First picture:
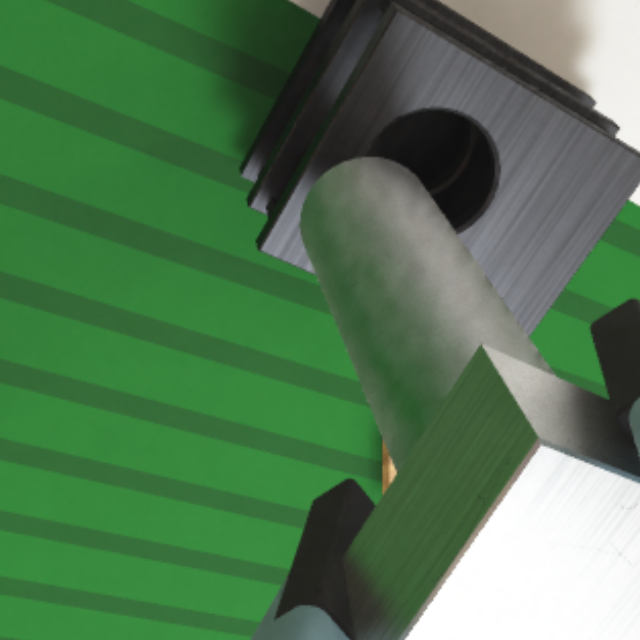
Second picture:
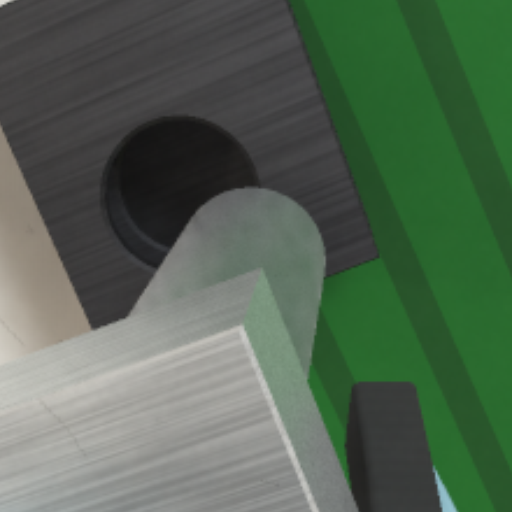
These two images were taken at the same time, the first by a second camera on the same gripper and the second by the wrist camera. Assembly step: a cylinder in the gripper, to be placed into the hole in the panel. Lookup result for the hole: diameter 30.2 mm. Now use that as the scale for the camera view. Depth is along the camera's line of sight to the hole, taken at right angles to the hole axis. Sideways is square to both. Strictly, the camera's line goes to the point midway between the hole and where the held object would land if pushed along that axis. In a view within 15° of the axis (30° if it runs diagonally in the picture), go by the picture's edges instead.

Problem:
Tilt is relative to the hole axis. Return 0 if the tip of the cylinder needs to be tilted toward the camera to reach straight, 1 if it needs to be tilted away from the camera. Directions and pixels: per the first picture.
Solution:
0
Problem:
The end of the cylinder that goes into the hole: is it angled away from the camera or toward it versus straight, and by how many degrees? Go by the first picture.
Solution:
Away from the camera, 3°
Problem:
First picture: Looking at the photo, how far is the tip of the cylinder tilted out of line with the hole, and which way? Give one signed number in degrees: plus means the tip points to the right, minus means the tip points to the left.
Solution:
-3°
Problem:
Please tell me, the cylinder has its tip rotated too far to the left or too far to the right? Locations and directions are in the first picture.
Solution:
Too far to the left.
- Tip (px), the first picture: (366, 221)
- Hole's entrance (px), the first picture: (430, 177)
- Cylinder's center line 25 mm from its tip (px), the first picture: (394, 272)
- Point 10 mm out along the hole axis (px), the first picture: (441, 197)
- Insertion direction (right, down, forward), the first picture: [-0.27, -0.59, 0.76]
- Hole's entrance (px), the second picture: (180, 199)
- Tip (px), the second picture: (251, 261)
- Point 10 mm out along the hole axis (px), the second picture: (175, 207)
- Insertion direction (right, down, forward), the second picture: [0.08, -0.37, 0.93]
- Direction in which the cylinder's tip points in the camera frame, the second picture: [0.14, -0.39, 0.91]
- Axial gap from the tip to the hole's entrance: 16 mm
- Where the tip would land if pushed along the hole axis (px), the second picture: (253, 244)
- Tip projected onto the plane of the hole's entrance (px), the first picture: (353, 189)
